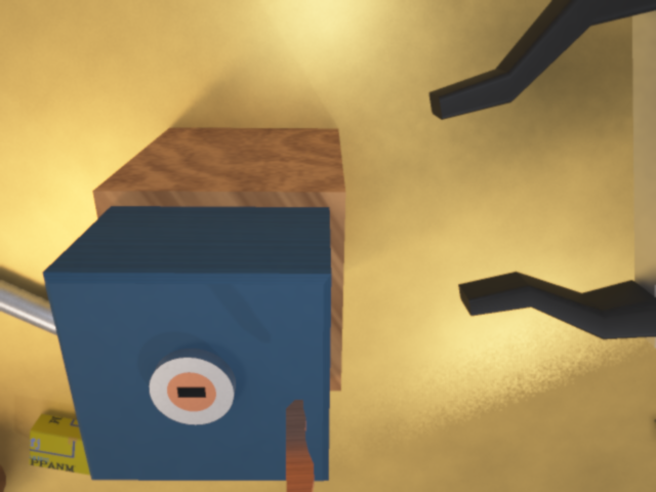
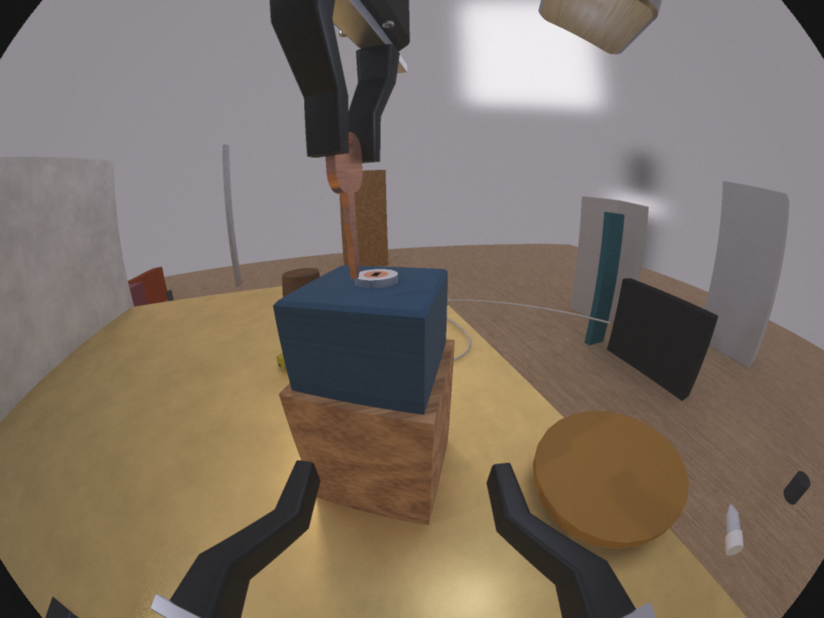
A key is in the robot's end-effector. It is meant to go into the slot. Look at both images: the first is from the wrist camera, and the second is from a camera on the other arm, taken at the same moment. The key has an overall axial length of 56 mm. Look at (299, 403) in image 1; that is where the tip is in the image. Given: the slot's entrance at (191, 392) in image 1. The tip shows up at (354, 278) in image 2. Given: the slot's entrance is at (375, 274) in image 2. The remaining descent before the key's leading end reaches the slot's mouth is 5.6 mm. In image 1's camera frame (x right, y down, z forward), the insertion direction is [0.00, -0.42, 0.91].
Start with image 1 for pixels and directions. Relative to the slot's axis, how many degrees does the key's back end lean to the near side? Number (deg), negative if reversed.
1

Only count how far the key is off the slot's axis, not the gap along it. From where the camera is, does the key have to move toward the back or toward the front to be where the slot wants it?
back

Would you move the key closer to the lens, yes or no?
No

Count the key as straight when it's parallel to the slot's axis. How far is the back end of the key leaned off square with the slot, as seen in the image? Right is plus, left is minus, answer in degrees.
4°

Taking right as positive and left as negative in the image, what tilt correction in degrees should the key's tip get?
4°

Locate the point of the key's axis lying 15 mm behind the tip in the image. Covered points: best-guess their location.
(300, 451)

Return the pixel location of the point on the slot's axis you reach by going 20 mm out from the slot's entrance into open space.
(171, 453)

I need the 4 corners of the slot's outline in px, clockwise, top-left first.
(176, 386), (205, 386), (206, 397), (178, 397)

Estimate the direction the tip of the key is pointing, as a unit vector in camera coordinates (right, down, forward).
[-0.07, -0.41, 0.91]

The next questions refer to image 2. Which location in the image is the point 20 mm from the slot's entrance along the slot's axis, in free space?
(374, 232)

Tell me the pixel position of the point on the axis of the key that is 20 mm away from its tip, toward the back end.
(350, 227)

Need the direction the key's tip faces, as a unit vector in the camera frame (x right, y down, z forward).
[0.03, 0.91, 0.42]

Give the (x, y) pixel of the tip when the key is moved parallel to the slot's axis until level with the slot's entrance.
(355, 291)

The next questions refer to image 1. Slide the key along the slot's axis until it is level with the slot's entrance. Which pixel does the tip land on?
(300, 388)

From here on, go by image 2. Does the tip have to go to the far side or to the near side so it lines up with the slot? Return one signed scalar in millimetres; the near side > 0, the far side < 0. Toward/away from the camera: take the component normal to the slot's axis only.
-25.6

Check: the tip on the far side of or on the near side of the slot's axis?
Near side
